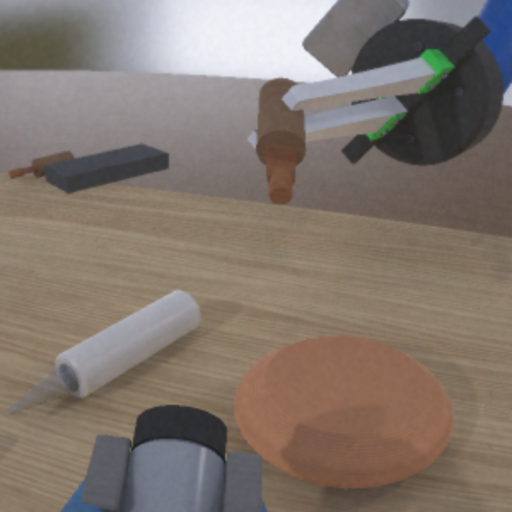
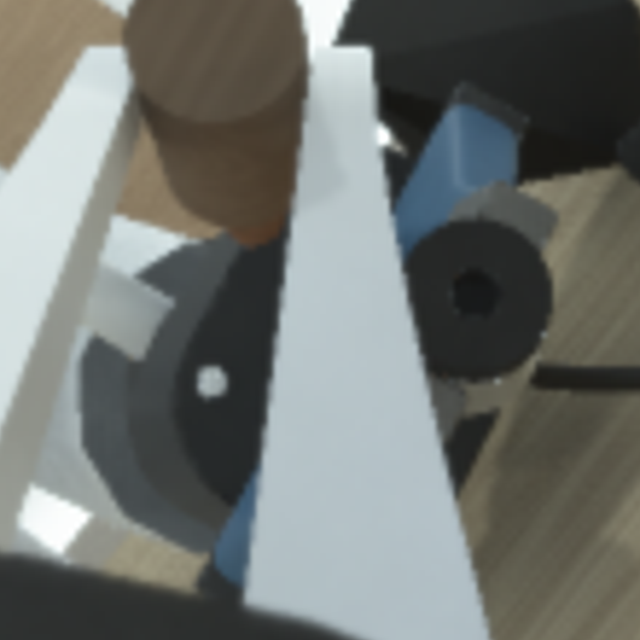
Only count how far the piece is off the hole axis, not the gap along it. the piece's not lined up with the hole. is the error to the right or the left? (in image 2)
to the left
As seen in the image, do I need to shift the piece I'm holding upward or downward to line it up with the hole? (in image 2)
upward
